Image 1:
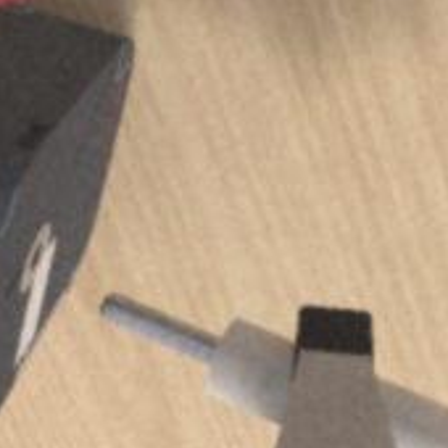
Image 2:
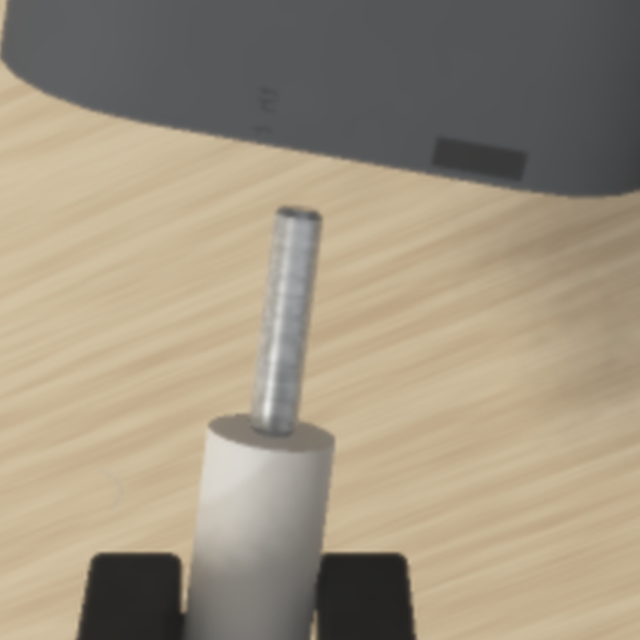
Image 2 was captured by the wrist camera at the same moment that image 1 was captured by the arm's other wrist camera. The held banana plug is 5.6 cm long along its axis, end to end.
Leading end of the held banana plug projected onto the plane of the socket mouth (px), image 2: (325, 74)
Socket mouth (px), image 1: (35, 257)
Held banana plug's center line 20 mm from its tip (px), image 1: (236, 360)
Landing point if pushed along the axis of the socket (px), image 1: (26, 280)
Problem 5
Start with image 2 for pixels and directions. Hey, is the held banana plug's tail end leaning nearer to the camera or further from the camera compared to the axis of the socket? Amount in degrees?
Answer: 13.9 deg nearer
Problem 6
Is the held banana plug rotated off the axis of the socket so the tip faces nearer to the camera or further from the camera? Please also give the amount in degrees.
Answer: 13.9 deg further
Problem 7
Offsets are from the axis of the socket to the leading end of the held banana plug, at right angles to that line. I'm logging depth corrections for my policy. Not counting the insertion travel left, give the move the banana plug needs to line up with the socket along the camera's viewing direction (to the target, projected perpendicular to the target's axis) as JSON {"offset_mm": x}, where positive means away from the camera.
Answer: {"offset_mm": 2.7}
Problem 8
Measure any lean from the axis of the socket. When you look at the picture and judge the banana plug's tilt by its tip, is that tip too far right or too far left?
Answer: The tip is too far left.
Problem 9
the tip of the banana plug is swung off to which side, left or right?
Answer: left
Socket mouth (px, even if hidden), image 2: (352, 70)
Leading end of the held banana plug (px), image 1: (105, 303)
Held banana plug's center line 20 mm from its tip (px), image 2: (268, 457)
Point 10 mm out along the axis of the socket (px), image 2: (329, 186)
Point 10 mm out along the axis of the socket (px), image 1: (105, 277)
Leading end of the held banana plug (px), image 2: (299, 207)
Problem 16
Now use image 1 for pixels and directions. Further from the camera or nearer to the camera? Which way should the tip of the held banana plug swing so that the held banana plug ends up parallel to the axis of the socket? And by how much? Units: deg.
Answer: 13.3 deg nearer
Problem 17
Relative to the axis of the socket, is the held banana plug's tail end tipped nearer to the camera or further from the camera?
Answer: Nearer
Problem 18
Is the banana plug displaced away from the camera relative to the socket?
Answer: No
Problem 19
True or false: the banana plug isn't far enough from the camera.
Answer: True
